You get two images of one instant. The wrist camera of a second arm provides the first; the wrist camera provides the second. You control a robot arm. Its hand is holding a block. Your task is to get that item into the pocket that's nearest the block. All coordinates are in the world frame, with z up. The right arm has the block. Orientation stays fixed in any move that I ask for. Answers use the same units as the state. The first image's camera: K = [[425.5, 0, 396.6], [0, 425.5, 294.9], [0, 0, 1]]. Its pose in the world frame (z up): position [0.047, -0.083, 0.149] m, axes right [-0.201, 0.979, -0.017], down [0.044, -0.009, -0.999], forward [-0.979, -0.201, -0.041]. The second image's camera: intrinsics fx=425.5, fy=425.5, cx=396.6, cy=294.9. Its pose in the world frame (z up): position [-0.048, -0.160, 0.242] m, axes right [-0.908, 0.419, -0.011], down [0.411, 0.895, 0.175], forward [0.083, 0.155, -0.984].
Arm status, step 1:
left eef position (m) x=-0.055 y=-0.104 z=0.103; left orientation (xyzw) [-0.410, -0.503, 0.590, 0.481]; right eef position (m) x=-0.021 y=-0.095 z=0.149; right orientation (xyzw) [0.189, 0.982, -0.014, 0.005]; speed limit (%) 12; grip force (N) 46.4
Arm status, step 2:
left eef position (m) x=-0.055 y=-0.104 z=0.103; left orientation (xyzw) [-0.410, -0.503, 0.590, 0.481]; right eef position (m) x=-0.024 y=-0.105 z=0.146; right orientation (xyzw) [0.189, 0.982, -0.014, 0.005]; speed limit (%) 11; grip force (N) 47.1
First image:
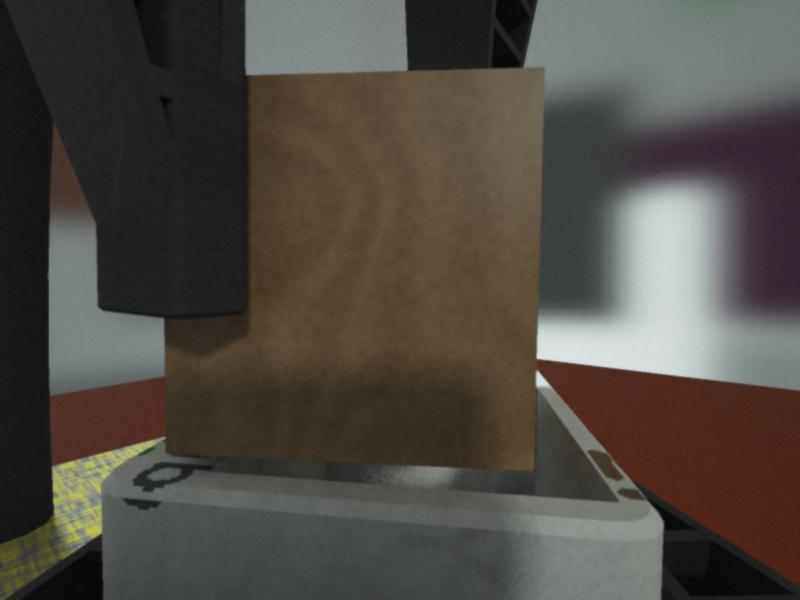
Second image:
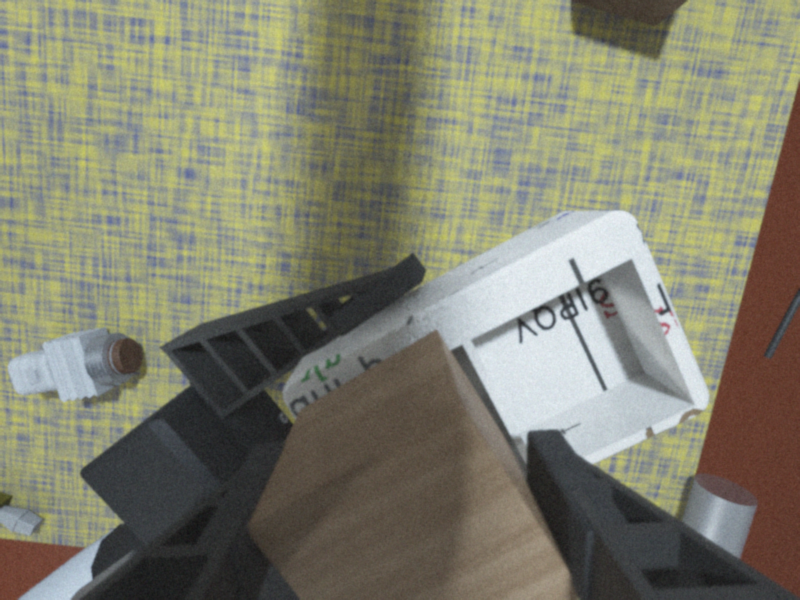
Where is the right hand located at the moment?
x=-0.024 y=-0.105 z=0.146
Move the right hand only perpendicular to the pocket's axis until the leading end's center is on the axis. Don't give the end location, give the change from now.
x=-0.002 y=0.008 z=0.000
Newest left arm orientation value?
[-0.410, -0.503, 0.590, 0.481]
